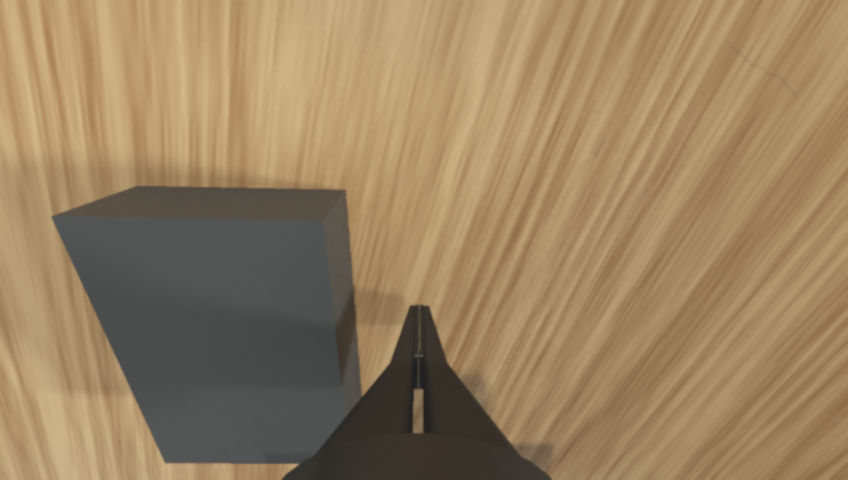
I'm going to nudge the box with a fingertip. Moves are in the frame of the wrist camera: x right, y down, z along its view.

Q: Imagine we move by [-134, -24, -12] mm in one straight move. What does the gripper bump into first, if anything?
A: The box
